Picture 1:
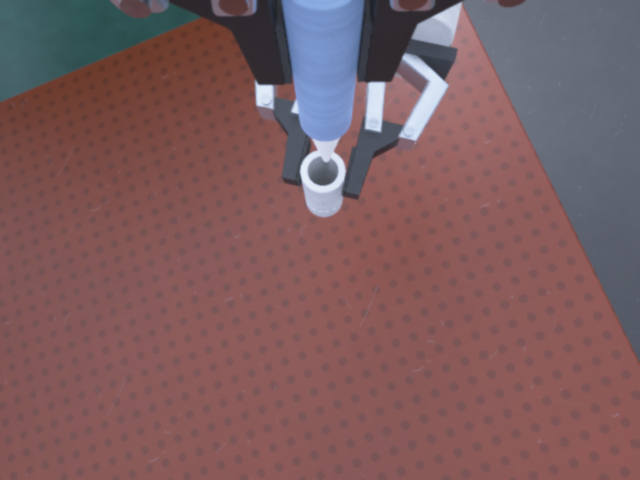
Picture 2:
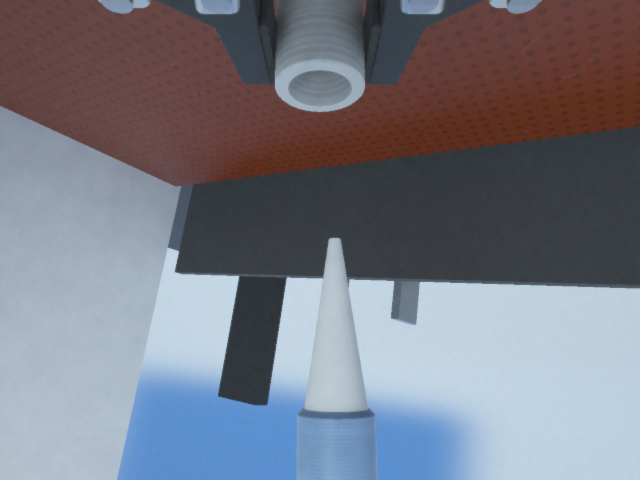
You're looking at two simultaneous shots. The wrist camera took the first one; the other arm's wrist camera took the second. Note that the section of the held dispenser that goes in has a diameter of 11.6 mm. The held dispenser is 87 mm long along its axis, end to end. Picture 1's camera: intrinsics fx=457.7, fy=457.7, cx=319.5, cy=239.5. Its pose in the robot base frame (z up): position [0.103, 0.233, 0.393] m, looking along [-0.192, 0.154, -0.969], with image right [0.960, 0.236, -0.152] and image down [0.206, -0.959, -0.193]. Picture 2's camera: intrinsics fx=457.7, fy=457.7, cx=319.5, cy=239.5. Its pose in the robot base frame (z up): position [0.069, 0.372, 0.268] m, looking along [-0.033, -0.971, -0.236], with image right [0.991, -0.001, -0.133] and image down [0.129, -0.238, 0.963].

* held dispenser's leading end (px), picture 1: (326, 158)
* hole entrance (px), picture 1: (322, 170)
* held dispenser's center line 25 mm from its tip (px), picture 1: (325, 128)
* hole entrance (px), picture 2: (320, 89)
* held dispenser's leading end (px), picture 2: (334, 239)
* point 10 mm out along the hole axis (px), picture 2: (320, 134)
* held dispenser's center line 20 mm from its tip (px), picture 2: (335, 342)
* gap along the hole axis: 3.02 cm
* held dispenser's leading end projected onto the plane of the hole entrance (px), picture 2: (333, 103)
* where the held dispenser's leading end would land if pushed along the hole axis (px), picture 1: (326, 184)
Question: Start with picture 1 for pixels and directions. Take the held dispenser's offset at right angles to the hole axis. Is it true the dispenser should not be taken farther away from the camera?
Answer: No
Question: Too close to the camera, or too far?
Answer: Too close.
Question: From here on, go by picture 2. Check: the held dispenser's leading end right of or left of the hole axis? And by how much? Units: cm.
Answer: 0.28 cm right
